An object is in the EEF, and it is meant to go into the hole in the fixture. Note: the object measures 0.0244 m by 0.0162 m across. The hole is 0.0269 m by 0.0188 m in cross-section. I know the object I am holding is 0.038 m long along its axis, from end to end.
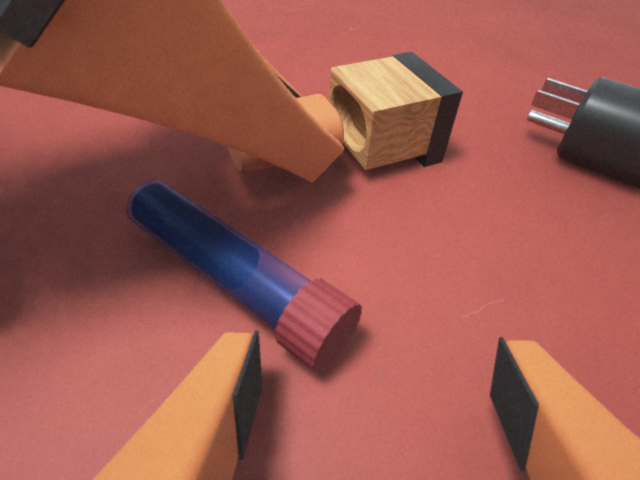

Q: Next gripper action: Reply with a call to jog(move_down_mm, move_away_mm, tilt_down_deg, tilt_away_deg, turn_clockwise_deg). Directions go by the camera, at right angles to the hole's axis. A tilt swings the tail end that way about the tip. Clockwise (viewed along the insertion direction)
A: jog(0.3, -0.2, 0, 0, 0)
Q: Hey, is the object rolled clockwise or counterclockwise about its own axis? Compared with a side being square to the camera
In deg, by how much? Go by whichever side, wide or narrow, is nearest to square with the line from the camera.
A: Clockwise, 36 degrees
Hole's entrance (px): (347, 118)
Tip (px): (330, 121)
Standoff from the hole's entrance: 7 mm
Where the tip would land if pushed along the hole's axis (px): (347, 117)
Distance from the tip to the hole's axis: 0 mm
